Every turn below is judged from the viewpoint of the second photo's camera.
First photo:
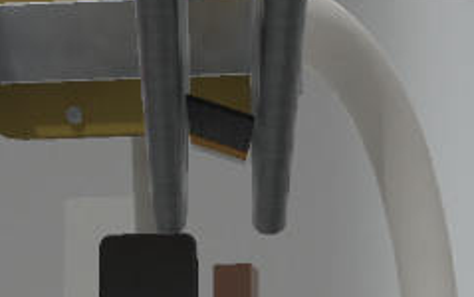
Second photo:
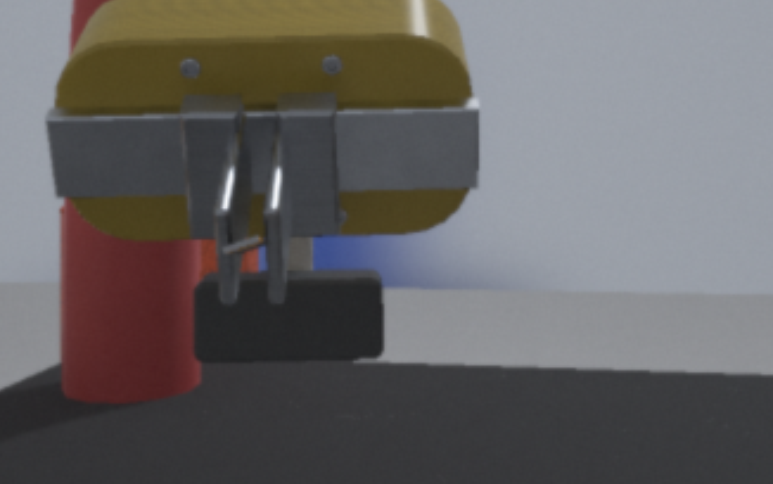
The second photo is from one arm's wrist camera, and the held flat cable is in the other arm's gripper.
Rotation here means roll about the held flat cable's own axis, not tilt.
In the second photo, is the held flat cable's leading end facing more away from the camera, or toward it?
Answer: toward

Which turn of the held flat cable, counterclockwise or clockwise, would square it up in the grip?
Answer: clockwise
